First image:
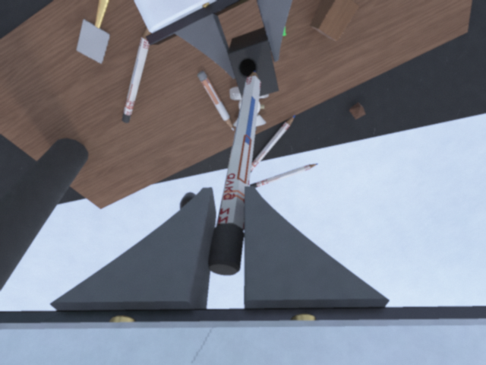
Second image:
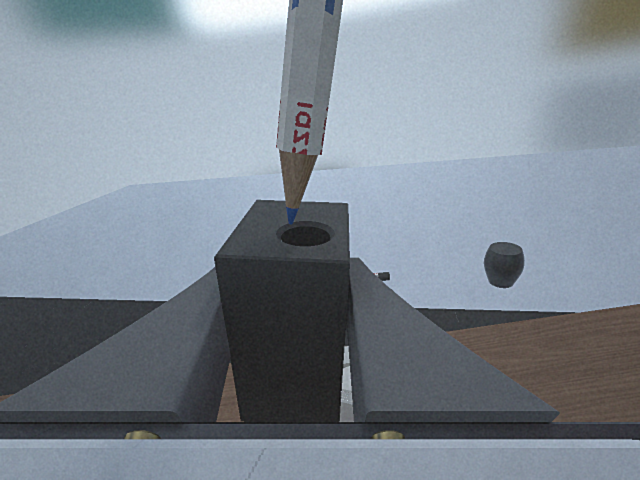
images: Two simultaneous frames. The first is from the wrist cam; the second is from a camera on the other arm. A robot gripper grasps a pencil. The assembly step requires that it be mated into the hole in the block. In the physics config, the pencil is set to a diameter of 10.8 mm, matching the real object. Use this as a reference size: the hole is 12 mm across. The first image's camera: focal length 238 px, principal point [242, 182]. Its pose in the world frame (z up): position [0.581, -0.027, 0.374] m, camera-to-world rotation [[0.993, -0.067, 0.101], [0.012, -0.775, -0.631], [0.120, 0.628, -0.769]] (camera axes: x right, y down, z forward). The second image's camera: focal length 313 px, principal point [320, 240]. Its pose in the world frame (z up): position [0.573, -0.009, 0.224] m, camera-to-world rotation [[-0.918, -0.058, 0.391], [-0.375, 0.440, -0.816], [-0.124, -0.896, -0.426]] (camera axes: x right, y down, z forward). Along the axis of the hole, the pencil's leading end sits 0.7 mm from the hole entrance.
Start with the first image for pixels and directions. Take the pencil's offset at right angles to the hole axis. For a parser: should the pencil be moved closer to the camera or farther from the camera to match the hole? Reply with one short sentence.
It should be moved closer to the camera.

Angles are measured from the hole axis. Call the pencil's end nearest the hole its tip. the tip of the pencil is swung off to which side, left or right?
right

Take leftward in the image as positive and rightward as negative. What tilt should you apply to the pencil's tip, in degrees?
5°

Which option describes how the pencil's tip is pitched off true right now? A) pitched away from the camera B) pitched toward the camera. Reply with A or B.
B

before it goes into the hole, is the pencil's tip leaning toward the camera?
yes
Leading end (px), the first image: [254, 71]
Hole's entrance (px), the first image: [247, 68]
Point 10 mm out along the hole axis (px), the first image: [247, 72]
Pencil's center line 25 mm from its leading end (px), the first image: [251, 88]
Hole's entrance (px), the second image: [305, 232]
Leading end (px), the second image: [290, 223]
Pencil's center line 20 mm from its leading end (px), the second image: [299, 141]
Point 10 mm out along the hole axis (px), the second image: [305, 193]
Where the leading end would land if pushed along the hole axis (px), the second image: [290, 226]
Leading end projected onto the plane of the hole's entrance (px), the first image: [254, 71]
